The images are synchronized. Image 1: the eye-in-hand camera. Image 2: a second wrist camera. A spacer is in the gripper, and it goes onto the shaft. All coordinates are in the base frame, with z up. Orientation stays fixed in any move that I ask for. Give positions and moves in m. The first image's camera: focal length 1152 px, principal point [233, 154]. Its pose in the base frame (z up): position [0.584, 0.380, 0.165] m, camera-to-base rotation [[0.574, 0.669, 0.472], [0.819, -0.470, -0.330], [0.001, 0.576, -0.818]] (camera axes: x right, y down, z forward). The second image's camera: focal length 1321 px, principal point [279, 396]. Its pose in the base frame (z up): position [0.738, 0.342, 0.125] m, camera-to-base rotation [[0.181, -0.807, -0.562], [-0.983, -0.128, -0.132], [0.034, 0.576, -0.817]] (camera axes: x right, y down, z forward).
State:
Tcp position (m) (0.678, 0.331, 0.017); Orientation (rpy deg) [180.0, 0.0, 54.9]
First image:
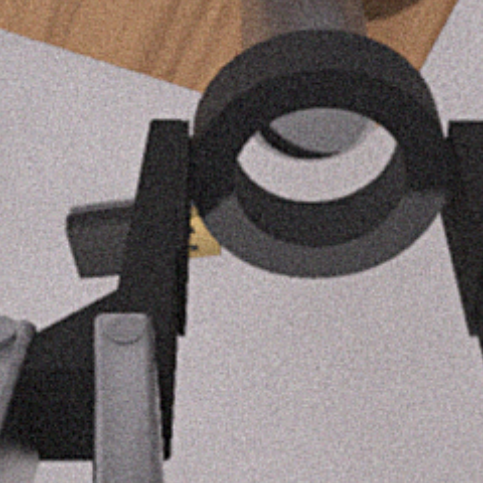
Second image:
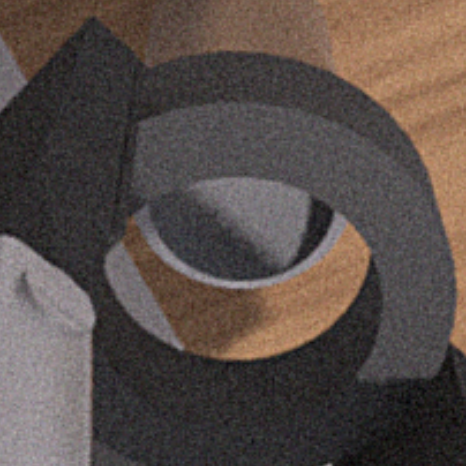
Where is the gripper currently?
(0.678, 0.331, 0.017)

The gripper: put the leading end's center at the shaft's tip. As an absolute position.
(0.679, 0.330, 0.008)

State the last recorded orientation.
[180.0, 0.0, 54.9]
